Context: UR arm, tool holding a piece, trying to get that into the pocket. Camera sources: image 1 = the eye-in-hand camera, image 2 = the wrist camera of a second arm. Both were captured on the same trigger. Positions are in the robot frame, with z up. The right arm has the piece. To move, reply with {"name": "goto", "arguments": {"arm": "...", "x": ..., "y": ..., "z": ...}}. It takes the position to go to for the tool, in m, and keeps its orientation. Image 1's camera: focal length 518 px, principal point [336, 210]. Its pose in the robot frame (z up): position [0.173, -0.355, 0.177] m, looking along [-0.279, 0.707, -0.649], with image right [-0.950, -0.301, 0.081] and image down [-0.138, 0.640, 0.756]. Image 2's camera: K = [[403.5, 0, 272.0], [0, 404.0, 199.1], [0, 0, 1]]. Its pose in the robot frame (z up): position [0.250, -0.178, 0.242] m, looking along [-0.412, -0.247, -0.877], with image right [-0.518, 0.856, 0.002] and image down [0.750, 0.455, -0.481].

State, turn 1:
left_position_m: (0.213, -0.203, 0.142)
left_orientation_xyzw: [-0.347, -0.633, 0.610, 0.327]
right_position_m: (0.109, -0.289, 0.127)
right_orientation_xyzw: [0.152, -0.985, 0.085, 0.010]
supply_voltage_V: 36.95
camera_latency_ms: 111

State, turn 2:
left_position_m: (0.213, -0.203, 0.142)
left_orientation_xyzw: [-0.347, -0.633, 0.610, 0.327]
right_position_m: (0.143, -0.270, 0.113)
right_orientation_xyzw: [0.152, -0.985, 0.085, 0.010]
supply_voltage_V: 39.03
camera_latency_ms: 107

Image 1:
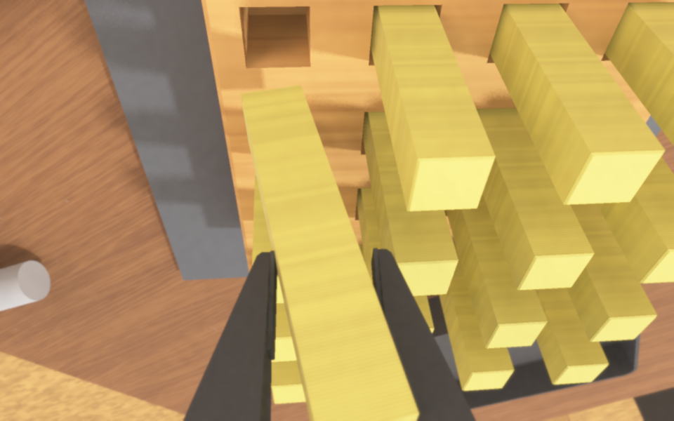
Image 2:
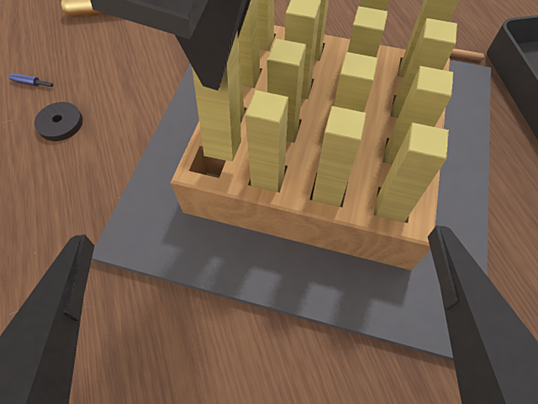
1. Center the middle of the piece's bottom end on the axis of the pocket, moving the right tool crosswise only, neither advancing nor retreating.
{"name": "goto", "arguments": {"arm": "right", "x": 0.144, "y": -0.281, "z": 0.113}}
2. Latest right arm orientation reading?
[0.152, -0.985, 0.085, 0.010]
